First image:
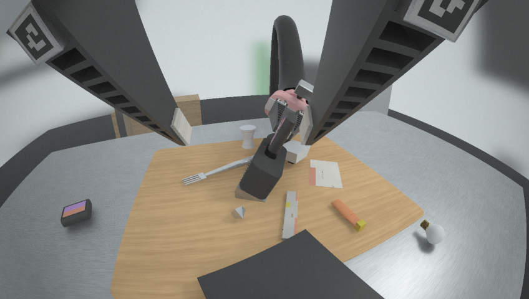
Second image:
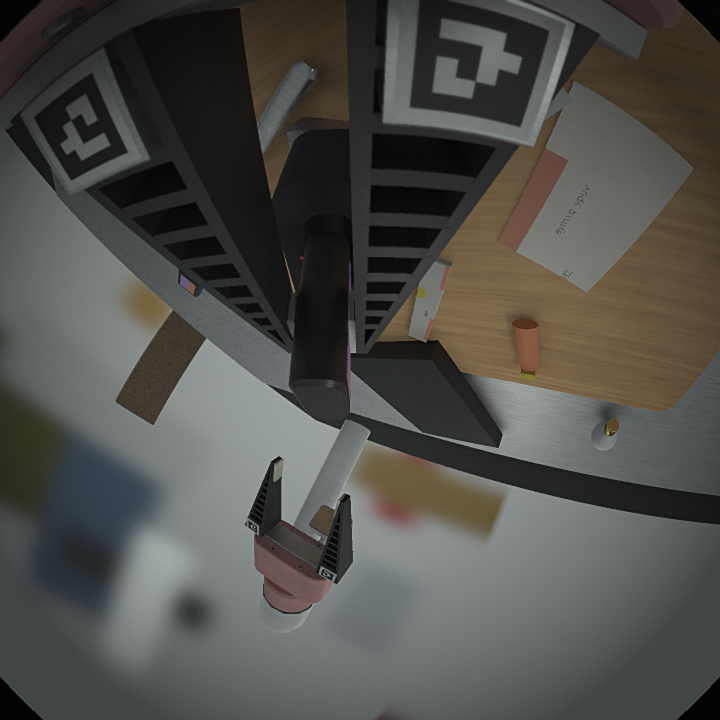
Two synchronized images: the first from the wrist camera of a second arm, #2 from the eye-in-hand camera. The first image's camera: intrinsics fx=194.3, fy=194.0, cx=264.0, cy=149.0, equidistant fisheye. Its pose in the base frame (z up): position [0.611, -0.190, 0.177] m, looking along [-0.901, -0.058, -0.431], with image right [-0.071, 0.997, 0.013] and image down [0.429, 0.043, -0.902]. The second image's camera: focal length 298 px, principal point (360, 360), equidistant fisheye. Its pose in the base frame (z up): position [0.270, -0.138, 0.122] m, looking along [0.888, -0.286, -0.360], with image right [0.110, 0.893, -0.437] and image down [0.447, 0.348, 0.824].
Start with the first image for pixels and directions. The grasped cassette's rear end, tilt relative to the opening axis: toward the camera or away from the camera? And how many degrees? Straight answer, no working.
0°
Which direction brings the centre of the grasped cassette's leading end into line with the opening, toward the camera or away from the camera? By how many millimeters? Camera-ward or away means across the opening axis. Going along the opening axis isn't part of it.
0 mm
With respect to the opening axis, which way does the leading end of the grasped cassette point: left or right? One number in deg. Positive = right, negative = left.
0
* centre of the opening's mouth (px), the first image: (271, 150)
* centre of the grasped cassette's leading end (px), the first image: (274, 147)
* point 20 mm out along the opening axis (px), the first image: (278, 140)
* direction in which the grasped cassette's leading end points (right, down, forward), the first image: [-0.44, 0.77, 0.46]
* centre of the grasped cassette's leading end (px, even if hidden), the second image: (331, 268)
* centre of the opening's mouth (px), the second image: (332, 256)
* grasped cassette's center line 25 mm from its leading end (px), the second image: (327, 323)
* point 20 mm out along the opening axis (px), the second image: (329, 296)
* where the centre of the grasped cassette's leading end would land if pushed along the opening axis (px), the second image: (332, 256)
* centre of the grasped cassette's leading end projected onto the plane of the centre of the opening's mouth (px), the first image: (271, 150)
